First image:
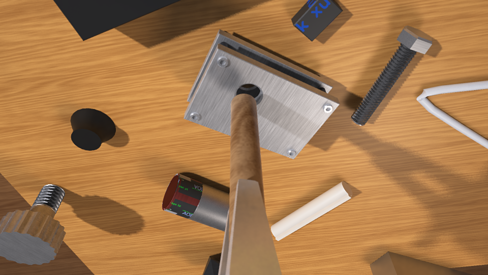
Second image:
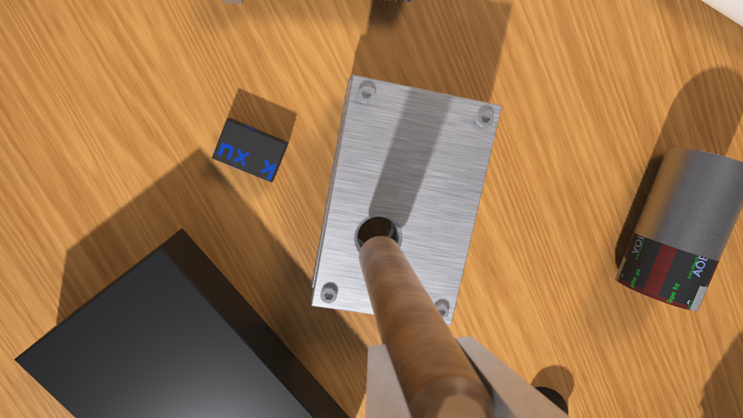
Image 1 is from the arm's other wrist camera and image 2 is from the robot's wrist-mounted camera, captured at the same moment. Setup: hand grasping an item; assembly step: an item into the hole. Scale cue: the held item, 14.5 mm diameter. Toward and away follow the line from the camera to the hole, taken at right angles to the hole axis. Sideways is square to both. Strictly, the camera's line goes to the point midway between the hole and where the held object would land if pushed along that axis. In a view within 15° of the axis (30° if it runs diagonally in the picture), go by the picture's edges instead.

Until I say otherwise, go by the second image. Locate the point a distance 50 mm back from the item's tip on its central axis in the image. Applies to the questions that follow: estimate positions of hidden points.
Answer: (404, 312)
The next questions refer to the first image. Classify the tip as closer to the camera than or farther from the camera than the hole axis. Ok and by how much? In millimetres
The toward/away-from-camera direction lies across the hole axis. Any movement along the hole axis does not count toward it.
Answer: Closer, 1.8 mm
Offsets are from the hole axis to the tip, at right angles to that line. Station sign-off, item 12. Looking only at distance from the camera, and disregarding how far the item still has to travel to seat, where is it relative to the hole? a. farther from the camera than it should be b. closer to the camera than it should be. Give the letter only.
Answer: b
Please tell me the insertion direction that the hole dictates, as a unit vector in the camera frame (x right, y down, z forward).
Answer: [-0.02, -0.65, 0.76]
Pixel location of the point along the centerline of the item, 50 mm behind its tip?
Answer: (245, 164)
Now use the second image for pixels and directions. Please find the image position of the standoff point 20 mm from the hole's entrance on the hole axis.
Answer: (385, 253)
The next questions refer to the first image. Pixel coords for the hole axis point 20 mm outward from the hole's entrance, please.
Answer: (249, 115)
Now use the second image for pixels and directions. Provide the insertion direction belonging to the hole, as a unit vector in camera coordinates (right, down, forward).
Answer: [-0.11, -0.19, 0.98]
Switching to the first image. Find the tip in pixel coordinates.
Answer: (243, 102)
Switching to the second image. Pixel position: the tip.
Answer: (379, 255)
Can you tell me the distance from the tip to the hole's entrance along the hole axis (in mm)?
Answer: 9.5 mm
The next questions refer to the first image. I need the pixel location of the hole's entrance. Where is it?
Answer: (248, 95)
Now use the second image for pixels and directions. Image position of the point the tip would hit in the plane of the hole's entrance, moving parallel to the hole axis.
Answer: (376, 247)
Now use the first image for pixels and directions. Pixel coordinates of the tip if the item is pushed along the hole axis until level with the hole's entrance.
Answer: (243, 93)
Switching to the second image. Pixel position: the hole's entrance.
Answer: (378, 238)
